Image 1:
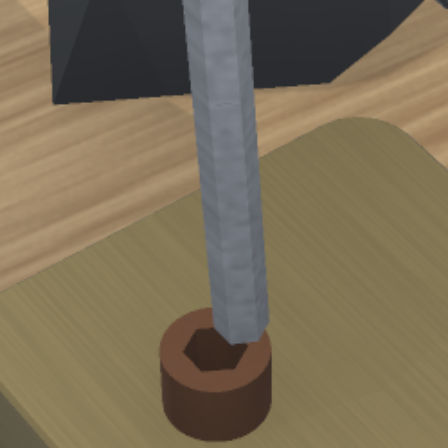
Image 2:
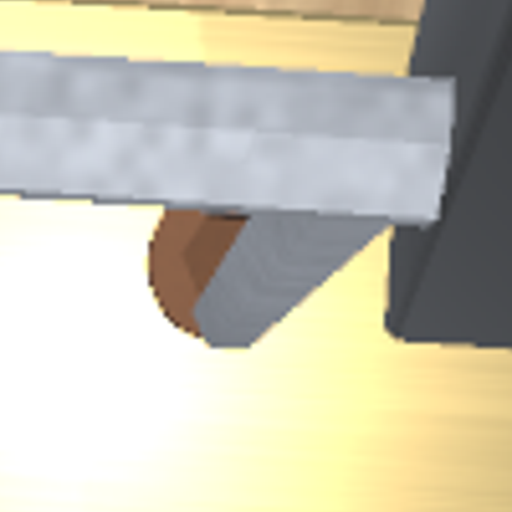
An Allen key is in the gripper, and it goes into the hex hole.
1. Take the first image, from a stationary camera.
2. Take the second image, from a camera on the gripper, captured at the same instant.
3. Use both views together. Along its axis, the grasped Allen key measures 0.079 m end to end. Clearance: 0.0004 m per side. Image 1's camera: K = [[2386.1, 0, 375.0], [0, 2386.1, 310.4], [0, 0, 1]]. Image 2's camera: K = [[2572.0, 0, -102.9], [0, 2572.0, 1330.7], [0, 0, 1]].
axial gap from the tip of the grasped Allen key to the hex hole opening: 0.2 mm
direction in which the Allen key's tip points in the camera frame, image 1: [0.01, 0.64, 0.77]
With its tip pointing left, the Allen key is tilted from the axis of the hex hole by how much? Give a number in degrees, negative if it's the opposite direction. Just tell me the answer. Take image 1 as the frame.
-2
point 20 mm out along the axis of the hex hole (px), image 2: [246, 242]
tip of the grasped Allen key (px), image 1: [241, 326]
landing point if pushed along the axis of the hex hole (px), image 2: [230, 314]
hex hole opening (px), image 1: [215, 348]
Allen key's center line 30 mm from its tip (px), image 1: [221, 72]
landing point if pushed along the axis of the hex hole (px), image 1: [242, 328]
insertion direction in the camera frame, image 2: [0.07, -0.35, 0.93]
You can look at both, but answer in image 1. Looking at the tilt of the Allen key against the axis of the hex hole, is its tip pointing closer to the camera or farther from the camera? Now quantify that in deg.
farther, 2 degrees
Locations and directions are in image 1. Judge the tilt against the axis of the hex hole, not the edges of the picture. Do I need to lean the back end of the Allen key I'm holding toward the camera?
No.
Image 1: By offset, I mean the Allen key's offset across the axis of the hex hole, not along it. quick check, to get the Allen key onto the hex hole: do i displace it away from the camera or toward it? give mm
toward the camera, 2.2 mm
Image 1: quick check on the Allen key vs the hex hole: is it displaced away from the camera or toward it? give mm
away from the camera, 2.2 mm
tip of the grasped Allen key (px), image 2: [230, 314]
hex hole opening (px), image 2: [227, 257]
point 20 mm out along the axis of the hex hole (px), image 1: [209, 182]
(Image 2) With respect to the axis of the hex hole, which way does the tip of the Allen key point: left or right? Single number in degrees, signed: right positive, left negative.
0
